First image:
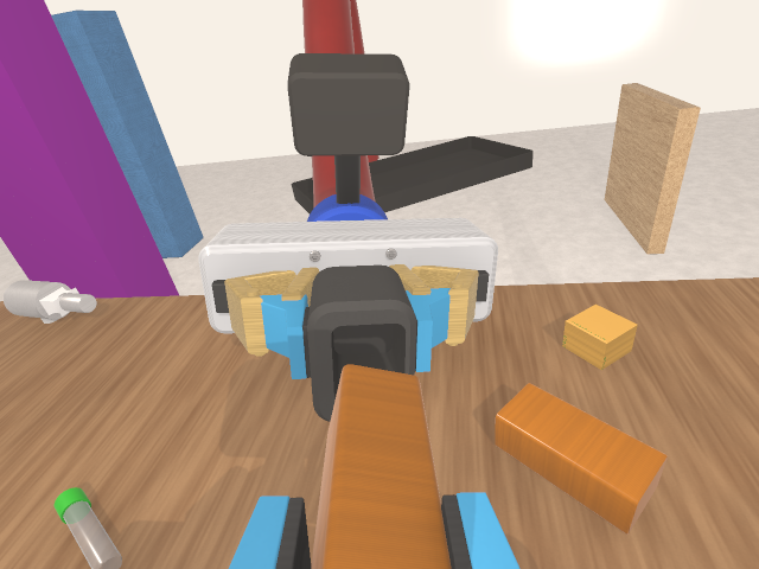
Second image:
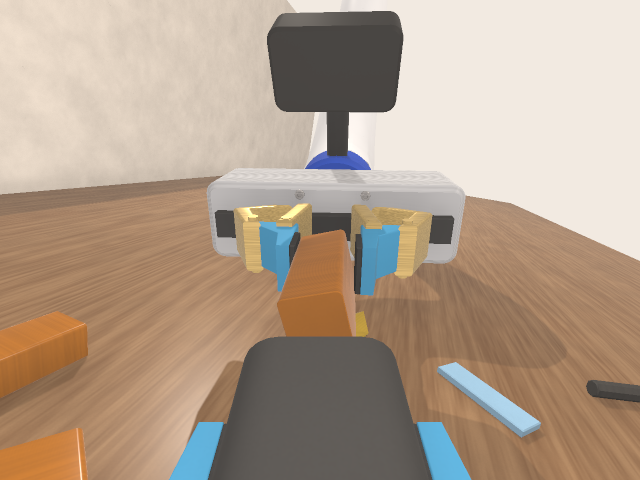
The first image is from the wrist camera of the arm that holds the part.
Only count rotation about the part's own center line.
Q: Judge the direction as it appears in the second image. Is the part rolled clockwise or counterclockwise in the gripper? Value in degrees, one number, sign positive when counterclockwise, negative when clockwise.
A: 13
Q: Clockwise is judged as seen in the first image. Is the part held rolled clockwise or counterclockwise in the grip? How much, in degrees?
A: Clockwise, 13 degrees
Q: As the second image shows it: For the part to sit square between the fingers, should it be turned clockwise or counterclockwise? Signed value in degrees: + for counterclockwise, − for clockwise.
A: -13
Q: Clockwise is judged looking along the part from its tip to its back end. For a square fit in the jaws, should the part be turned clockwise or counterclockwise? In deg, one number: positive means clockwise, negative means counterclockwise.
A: 13
